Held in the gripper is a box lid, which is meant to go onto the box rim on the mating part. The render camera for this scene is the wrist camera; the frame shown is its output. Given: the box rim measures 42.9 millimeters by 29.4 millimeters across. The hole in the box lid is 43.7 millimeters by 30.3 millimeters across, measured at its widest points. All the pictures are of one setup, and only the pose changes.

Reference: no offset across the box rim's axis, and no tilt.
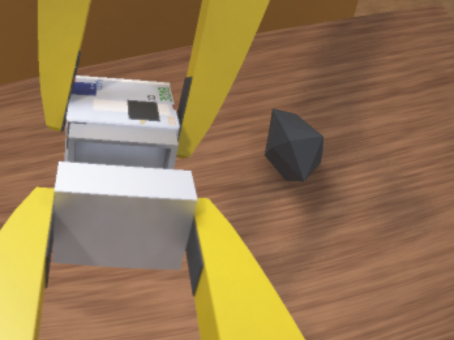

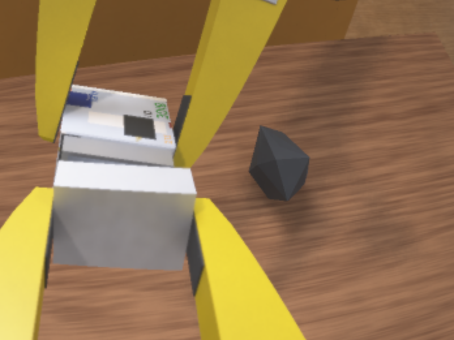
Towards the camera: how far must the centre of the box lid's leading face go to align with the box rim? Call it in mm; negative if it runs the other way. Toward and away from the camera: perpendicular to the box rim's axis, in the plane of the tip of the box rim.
-2.2

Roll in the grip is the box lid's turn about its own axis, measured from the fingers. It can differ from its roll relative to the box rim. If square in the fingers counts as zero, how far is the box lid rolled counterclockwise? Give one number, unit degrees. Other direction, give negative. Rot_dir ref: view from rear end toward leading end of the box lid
1

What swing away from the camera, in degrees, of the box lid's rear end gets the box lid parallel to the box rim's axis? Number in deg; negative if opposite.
5

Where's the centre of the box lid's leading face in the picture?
(121, 203)

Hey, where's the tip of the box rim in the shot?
(112, 189)

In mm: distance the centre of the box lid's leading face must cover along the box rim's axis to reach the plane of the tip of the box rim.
11.9 mm

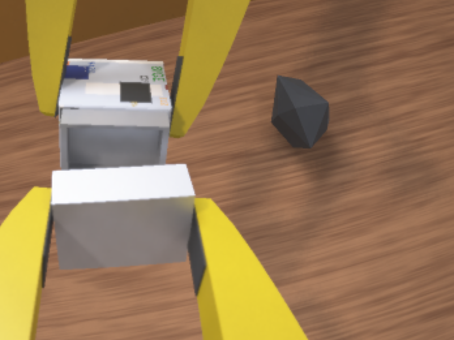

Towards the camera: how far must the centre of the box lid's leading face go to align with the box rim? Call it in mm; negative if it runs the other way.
2.6

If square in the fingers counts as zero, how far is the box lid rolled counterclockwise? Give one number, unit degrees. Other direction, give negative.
5

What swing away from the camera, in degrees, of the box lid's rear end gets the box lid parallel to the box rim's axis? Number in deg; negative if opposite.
0

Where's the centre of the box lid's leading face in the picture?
(119, 202)

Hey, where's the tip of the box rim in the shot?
(113, 155)

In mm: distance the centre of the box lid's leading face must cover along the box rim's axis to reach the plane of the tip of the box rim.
25.3 mm
